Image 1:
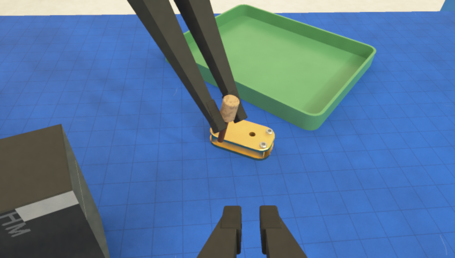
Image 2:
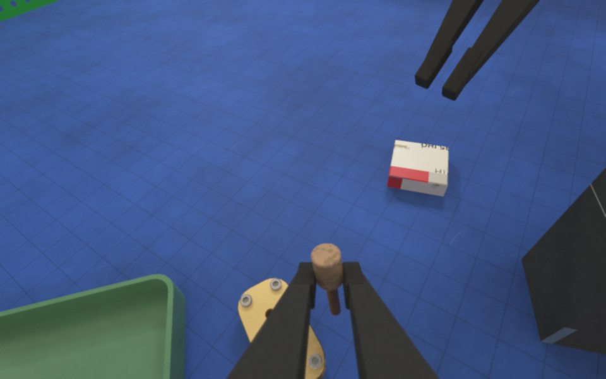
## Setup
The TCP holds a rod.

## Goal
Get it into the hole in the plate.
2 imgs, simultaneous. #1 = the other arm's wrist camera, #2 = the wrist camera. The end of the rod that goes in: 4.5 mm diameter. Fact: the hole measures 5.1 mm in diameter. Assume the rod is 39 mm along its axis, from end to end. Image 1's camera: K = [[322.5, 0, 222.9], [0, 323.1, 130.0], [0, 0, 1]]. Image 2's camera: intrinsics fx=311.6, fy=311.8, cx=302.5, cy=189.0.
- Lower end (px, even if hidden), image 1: [220, 140]
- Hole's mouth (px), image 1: [252, 134]
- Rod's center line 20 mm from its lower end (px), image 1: [225, 121]
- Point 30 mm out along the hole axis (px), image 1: [256, 103]
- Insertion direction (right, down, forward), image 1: [-0.03, 0.72, 0.69]
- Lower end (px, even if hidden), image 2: [335, 311]
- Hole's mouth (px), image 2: [270, 314]
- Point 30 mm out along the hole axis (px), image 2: [258, 286]
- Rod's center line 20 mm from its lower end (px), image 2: [331, 284]
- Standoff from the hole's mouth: 8.8 mm
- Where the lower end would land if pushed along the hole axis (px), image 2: [335, 318]
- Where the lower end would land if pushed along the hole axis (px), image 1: [219, 149]
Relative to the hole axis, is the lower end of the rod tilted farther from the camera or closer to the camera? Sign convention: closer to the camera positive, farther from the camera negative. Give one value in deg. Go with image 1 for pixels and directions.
-3
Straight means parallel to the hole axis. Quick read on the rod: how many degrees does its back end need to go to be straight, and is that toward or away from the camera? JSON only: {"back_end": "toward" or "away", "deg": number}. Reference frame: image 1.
{"back_end": "away", "deg": 3}
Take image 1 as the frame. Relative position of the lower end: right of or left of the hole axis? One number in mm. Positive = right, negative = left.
-22.9
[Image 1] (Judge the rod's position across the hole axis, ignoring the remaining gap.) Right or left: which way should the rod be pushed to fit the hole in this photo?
It should be pushed to the right.
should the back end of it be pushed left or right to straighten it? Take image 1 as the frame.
left
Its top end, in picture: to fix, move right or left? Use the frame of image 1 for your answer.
left
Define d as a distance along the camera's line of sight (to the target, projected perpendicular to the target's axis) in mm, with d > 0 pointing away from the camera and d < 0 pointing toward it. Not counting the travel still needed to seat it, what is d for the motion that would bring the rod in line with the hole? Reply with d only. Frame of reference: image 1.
18.6
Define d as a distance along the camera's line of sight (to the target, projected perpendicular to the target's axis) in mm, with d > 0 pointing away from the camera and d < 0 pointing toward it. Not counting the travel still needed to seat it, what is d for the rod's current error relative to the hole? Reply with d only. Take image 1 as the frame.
-18.6
